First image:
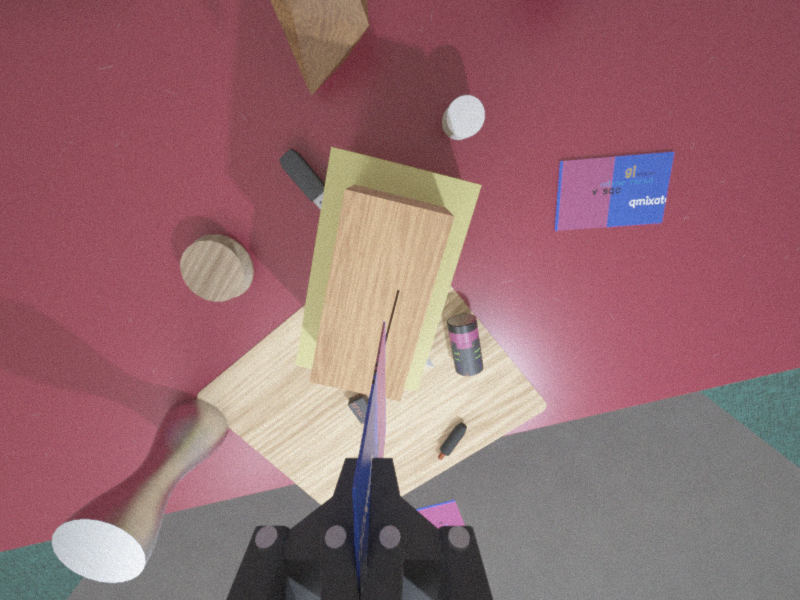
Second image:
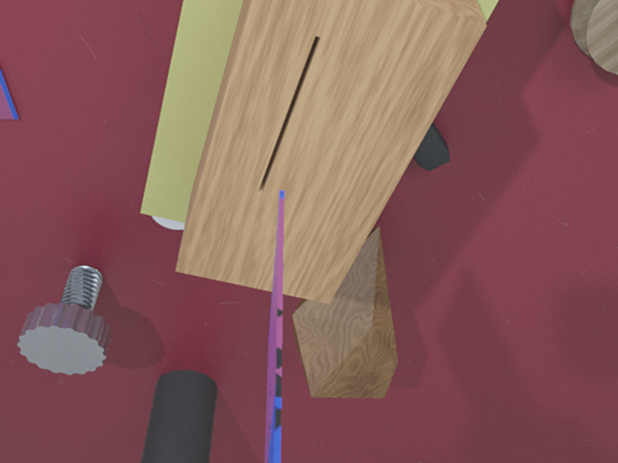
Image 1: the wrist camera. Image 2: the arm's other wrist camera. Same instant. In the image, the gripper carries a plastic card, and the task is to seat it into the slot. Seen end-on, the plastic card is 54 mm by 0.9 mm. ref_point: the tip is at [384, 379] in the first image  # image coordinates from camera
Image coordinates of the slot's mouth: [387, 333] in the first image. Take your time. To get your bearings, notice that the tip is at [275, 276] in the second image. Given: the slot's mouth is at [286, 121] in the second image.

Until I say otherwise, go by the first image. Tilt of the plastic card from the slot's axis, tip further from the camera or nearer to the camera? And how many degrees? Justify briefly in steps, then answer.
Tip at [384, 379]
50 mm back along its center line: [374, 464]
If it were straight, that would be at [377, 469]
The difference has a component of 5.4 px nearer to the camera
At about 2.54 px/mm, that's 5.4 / 2.54 = 2.1 mm
Its back end leans asin(2.1 / 50) = 2° that way, so its tip points further from the camera
Final answer: Further, 2°
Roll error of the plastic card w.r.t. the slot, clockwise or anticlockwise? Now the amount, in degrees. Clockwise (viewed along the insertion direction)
Anticlockwise, 13°
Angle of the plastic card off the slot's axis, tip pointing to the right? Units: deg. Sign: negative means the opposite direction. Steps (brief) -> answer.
Tip at [384, 379]
50 mm back along its center line: [374, 464]
If it were straight, that would be at [377, 469]
The difference has a component of 4.2 px to the left
At about 3.28 px/mm, that's 4.2 / 3.28 = 1.3 mm
Its back end leans asin(1.3 / 50) = 1° that way, so its tip points to the right
Final answer: 1
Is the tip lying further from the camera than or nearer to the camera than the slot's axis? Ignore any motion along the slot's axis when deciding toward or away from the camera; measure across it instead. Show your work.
The first image: tip at [384, 379], slot at [387, 333]
The second image: tip at [275, 276], slot at [286, 121]
Let g be the gap along the axis, d the offset away from the first image's camera, and s the offset to the right in the first image
s ≈ 0.4 mm
In the first image it looks 19.8 mm out along the axis: 0.44 g + 0.9 d = 19.8
In the second image it looks 34.3 mm out along the axis: 0.58 g - 0.81 d - 0.08 s = 34.3
Solving: g = 53.4 mm, d = -4.1 mm
Final answer: Nearer
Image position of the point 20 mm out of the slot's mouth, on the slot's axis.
[386, 350]
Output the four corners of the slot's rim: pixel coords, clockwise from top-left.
[396, 291], [399, 291], [378, 372], [376, 372]
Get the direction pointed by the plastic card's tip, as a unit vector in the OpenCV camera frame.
[0.04, -0.31, 0.95]
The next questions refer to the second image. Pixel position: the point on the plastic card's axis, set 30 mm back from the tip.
[272, 398]
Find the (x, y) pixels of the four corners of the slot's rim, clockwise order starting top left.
[314, 38], [319, 40], [263, 189], [259, 188]
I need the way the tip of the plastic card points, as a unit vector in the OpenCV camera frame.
[-0.02, -0.74, 0.68]
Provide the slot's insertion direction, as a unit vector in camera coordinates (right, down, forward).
[0.00, -0.70, 0.71]
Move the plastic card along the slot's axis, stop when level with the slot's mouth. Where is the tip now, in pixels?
[282, 133]
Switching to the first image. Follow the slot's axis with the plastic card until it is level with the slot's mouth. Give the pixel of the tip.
[388, 327]
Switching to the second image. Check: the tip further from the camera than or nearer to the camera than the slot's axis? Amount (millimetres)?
Further, 3.9 mm
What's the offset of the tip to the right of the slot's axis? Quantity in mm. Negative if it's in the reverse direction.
-0.8
